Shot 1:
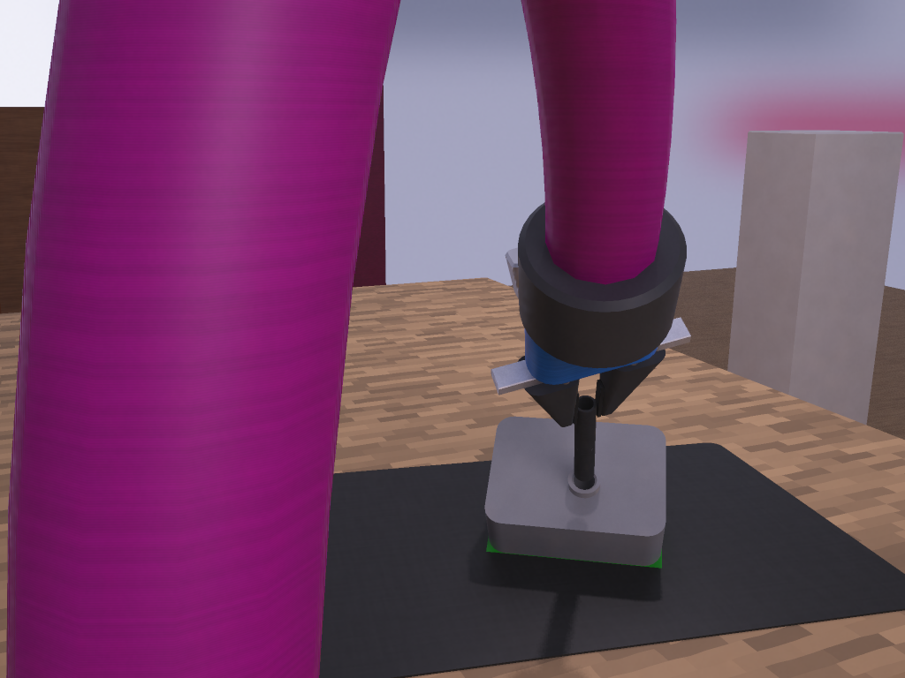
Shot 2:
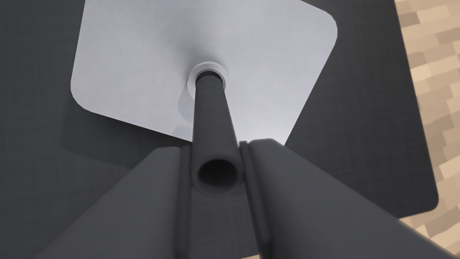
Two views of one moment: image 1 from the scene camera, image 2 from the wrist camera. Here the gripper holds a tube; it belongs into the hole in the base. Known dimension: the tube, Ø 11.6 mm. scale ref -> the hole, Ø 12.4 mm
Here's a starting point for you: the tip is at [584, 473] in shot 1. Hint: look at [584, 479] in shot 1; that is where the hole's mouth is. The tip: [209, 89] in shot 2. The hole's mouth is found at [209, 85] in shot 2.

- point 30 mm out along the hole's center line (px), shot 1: [584, 450]
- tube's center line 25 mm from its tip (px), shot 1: [584, 448]
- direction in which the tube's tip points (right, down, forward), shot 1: [0.10, 0.66, 0.74]
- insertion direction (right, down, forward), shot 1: [0.10, 0.66, 0.74]
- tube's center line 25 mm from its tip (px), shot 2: [211, 109]
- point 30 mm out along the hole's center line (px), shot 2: [211, 108]
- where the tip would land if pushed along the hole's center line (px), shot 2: [209, 84]
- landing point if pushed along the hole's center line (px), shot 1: [584, 479]
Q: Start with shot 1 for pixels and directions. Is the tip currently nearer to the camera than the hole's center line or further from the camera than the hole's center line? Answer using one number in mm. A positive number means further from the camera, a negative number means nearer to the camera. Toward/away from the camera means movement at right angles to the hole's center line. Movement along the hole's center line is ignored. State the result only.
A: +0.2
